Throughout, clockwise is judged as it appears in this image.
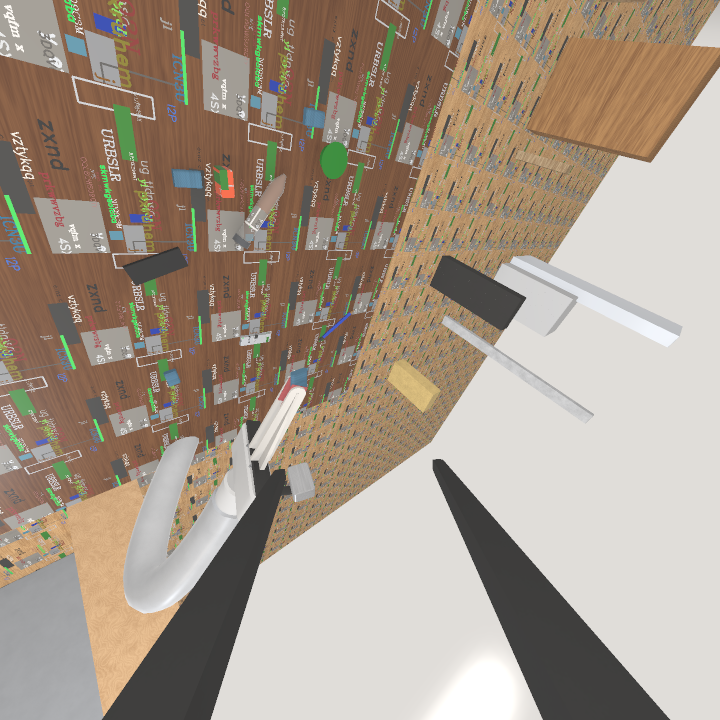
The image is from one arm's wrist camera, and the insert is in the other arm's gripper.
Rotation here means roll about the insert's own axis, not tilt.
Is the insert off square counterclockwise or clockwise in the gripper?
Counterclockwise
